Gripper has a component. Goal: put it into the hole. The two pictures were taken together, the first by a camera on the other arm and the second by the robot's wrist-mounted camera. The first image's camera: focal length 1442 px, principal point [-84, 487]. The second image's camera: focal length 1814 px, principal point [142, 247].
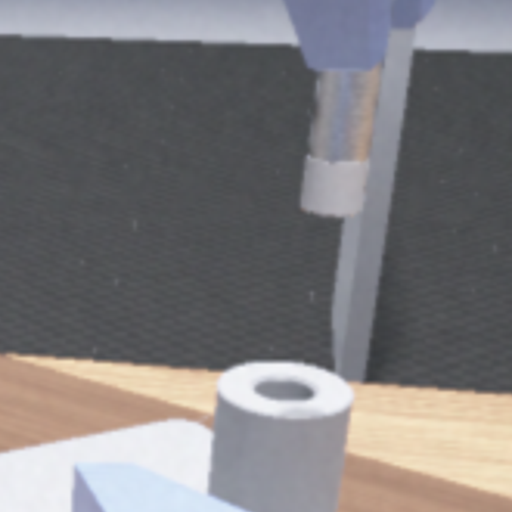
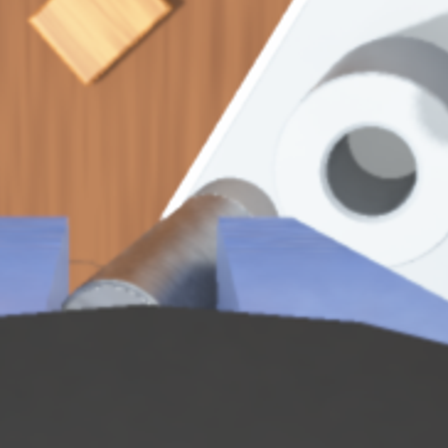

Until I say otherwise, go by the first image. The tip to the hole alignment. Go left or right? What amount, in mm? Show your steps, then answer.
Tip at [330, 209], hole at [284, 387]
Gap along the axis ≈ 30.2 mm
Pushed straight in, it lands at [310, 367]
Its miss has a component of 22.6 px right
Scale that way ≈ 5.63 px/mm
Offset = 22.6 / 5.63 = 4.0 mm
Answer: 4.0 mm left
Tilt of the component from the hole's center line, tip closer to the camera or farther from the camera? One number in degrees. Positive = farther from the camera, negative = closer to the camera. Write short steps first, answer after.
If it were straight, the component would be seen about 73° from end-on
It's seen about 76° from end-on
Its rear end leans 76 - 73 = 3° farther from the camera, so its tip points closer to the camera
Answer: -3
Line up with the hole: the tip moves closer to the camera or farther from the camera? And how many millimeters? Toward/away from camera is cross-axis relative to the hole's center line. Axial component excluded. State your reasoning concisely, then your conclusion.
The first image: tip at [330, 209], hole at [284, 387]
The second image: tip at [233, 225], hole at [370, 172]
Let g be the gap along the axis, d the offset away from the first image's camera, and s the offset to the right in the first image
s ≈ 4.0 mm
In the first image it looks 31.9 mm out along the axis: 0.92 g + 0.4 d = 31.9
In the second image it looks -10.1 mm across the axis (right is positive): -0.67 d - 0.74 s = -10.1
Solving: g = 30.0 mm, d = 10.7 mm
Answer: 10.7 mm closer
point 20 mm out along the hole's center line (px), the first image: [297, 282]
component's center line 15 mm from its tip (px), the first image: [343, 123]
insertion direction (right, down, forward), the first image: [0.01, 0.88, 0.47]
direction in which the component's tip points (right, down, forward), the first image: [-0.02, 0.90, 0.43]
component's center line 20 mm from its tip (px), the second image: [184, 271]
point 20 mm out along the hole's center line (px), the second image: [351, 208]
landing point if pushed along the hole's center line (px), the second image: [277, 170]
